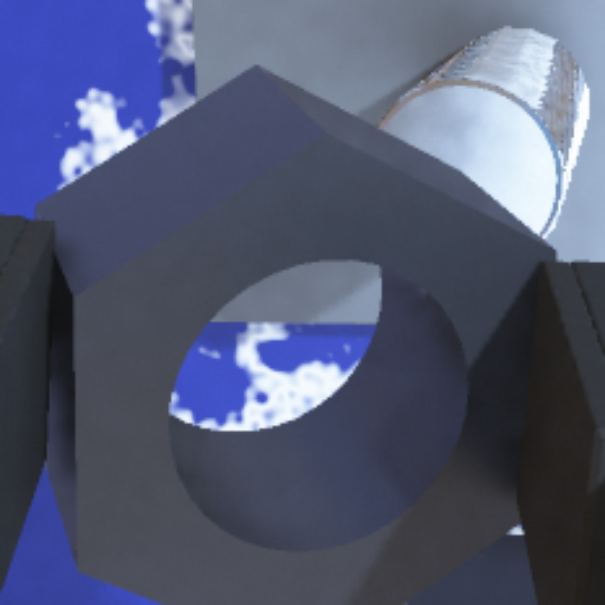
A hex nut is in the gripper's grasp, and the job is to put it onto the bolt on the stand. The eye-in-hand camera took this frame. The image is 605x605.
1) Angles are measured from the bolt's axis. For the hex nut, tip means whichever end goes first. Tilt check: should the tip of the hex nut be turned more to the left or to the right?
right

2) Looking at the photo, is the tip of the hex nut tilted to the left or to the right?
To the left.

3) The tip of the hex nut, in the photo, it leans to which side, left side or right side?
left

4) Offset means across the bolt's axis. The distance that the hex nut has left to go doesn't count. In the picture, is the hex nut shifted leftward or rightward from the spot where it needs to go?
It's shifted leftward.

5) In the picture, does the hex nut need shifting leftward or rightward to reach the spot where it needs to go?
It needs shifting rightward.

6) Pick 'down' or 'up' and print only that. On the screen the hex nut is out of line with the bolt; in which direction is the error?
down

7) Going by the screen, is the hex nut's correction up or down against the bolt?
The correction is up on the screen.

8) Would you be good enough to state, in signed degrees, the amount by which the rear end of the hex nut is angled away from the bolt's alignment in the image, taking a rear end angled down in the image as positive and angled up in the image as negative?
+9°
